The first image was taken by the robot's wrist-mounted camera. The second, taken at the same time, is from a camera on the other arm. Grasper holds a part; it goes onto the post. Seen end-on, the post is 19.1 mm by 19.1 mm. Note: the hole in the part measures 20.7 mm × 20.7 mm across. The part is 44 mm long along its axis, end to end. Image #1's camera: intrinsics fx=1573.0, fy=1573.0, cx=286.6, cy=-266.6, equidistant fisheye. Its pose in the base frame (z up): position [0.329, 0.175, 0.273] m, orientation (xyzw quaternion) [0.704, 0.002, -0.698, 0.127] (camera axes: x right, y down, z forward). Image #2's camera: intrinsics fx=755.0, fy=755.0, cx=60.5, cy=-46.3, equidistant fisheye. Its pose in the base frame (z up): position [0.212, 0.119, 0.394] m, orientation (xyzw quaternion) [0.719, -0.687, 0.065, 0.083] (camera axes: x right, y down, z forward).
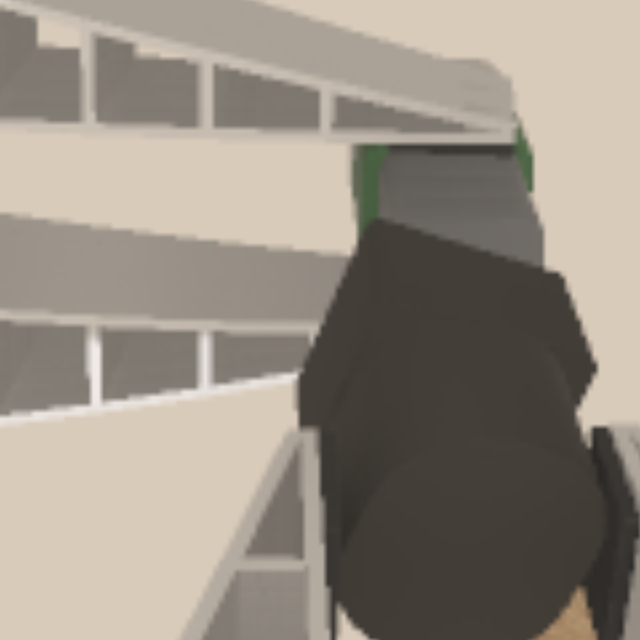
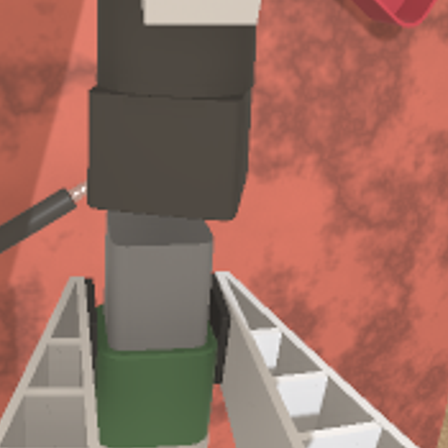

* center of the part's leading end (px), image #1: [430, 334]
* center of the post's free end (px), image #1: [465, 287]
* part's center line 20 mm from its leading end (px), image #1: [446, 422]
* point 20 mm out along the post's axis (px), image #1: [485, 368]
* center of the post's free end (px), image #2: [158, 225]
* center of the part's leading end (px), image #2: [172, 191]
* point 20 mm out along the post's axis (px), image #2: [161, 126]
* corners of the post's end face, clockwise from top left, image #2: [105, 208], [197, 206], [216, 242], [112, 246]
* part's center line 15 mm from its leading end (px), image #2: [175, 112]
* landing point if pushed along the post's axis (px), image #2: [170, 235]
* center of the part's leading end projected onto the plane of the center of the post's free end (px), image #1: [423, 299]
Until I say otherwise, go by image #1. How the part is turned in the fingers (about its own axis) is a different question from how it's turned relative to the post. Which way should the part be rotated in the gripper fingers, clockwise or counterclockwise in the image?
Counterclockwise
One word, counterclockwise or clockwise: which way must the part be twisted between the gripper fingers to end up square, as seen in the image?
counterclockwise
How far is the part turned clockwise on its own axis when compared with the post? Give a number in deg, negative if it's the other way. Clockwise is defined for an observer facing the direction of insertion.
19
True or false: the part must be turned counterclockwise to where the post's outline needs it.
True
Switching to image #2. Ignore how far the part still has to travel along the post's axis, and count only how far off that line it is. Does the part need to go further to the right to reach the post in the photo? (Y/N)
N
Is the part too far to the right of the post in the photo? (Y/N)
Y
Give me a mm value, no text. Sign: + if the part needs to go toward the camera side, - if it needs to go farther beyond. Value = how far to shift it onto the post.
-5
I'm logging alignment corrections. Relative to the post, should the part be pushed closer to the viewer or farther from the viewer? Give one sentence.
It should be pushed farther from the viewer.
